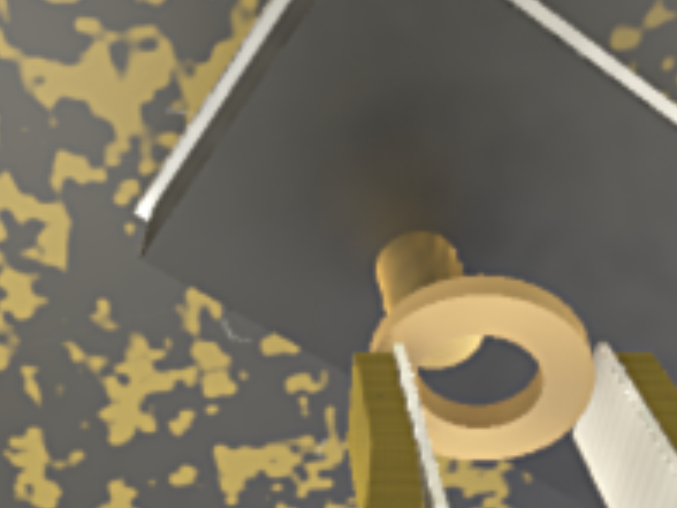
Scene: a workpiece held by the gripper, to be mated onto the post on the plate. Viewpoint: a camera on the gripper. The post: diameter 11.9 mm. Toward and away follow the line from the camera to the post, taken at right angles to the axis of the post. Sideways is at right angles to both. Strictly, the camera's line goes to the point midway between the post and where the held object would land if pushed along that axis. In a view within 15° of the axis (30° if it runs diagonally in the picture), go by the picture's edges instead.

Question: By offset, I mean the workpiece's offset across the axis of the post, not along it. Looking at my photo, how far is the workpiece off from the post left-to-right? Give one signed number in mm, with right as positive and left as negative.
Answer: +3.2 mm
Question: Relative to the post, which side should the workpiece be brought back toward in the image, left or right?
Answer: Left
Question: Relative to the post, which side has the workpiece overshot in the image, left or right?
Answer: Right
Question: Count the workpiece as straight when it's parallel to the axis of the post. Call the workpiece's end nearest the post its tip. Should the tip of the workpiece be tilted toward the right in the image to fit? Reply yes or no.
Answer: no
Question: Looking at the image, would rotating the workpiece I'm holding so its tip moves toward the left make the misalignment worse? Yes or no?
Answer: No
